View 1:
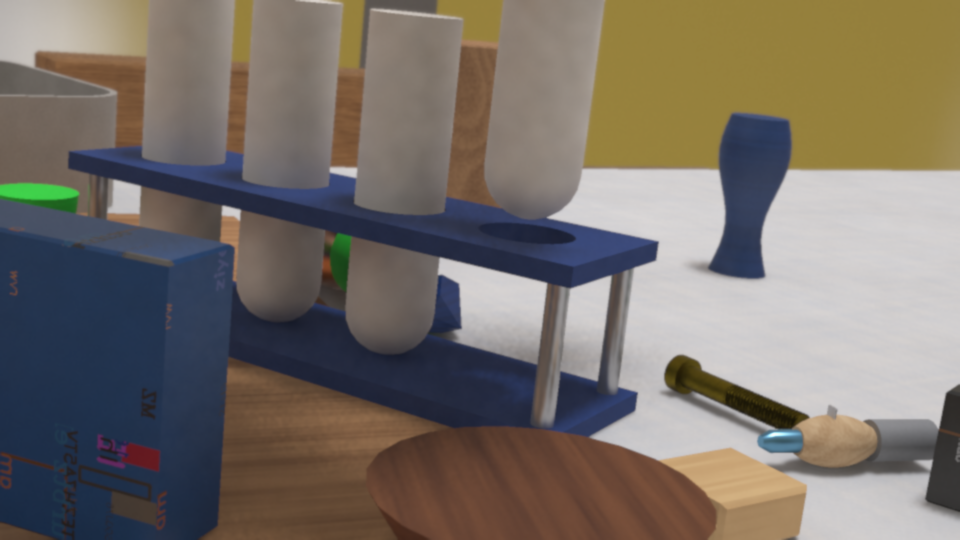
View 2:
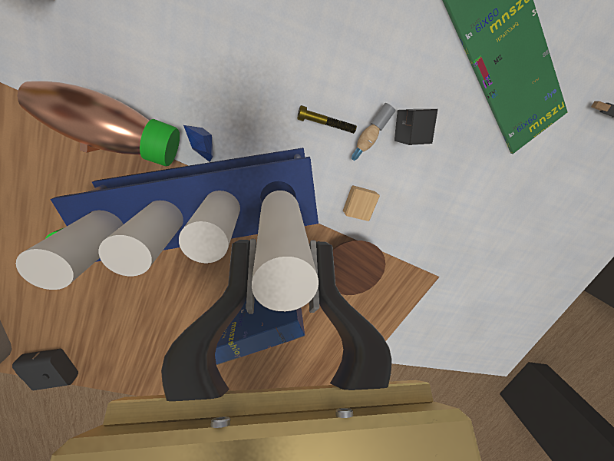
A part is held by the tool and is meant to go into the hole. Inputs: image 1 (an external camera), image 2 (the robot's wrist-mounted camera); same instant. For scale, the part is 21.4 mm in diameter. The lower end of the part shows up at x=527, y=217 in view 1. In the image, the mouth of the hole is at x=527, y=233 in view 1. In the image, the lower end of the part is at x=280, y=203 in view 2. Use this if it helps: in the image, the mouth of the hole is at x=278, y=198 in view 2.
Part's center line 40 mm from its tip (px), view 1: x=549, y=34
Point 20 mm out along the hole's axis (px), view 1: x=537, y=144
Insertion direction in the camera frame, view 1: [-0.10, 0.97, 0.22]
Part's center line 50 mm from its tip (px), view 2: x=282, y=241
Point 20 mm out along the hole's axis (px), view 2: x=278, y=210
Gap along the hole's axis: 3.8 mm
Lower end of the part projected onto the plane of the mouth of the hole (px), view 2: x=279, y=201
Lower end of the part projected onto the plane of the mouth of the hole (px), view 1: x=525, y=234
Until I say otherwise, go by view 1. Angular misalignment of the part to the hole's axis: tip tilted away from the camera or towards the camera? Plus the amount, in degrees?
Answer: Towards, 0.7°
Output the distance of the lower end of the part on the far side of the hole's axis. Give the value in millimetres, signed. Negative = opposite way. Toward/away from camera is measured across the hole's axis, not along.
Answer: -1.9
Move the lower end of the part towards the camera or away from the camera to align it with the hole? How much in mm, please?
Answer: Away, 1.9 mm
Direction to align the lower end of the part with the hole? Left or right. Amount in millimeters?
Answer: Right, 0.4 mm
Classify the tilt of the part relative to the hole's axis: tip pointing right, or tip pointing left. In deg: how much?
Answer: Left, 0.5°
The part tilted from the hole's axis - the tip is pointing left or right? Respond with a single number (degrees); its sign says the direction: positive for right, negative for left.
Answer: -0.5
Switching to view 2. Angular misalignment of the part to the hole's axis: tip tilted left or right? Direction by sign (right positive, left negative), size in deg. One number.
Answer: 0.0
